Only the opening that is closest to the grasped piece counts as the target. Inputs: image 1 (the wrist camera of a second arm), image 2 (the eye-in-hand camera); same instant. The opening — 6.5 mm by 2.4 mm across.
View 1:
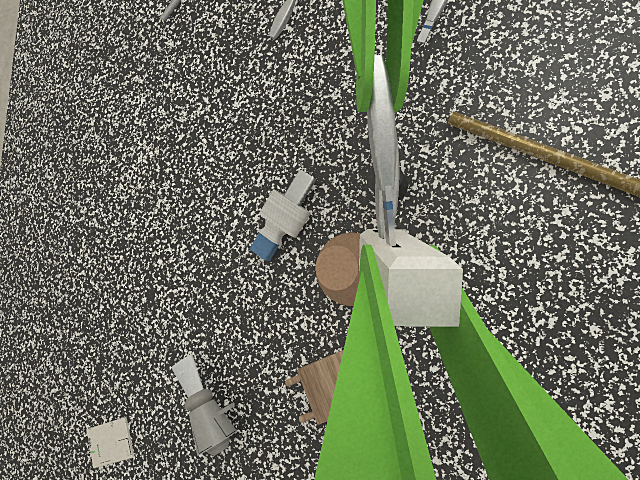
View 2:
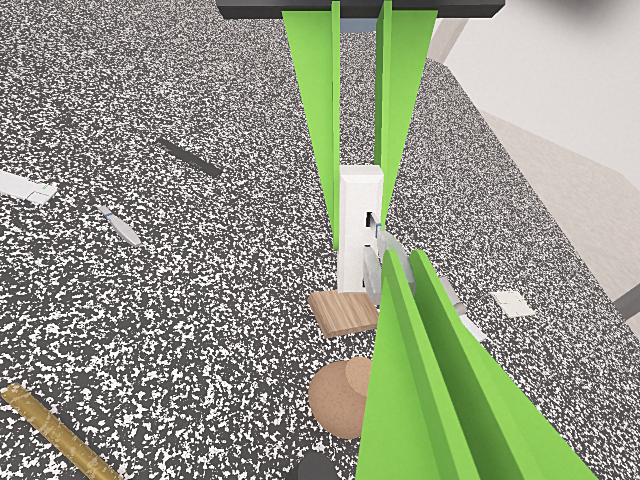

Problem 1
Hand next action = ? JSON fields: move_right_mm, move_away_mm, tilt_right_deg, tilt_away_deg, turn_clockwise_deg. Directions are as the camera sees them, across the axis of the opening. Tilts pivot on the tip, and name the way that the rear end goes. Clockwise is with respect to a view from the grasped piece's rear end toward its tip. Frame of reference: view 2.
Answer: {"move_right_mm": -1.2, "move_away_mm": 0.0, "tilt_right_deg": -6, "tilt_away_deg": -3, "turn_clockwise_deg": -1}
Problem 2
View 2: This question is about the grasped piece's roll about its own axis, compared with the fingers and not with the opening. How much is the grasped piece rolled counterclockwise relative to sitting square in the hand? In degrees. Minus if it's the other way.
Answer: -0.1
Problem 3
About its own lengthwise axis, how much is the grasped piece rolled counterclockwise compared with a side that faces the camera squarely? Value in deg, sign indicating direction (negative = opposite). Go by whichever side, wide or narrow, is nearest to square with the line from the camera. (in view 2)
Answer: -29.4
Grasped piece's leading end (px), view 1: [391, 244]
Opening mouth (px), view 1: [394, 245]
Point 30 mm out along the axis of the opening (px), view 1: [399, 131]
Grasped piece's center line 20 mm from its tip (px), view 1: [384, 170]
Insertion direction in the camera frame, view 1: [-0.01, 0.99, 0.15]
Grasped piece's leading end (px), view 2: [371, 219]
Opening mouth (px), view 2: [369, 219]
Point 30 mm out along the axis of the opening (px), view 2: [379, 256]
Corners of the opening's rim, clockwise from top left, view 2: [366, 212], [372, 212], [371, 226], [365, 226]
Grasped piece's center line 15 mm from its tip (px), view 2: [381, 236]
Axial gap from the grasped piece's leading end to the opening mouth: 0.3 mm
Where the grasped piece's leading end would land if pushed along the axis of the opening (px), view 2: [371, 218]
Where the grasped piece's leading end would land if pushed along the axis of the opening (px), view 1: [391, 245]
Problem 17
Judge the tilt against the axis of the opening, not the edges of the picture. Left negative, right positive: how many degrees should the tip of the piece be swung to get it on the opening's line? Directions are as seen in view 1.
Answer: -6.8°
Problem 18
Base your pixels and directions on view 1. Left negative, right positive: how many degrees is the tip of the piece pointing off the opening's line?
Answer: 6.8°
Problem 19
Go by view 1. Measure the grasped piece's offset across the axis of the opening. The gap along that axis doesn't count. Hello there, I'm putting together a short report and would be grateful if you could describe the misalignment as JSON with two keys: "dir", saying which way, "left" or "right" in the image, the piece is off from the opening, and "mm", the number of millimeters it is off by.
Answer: {"dir": "left", "mm": 1.0}
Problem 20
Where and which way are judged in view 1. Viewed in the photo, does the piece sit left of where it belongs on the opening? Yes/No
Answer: Yes
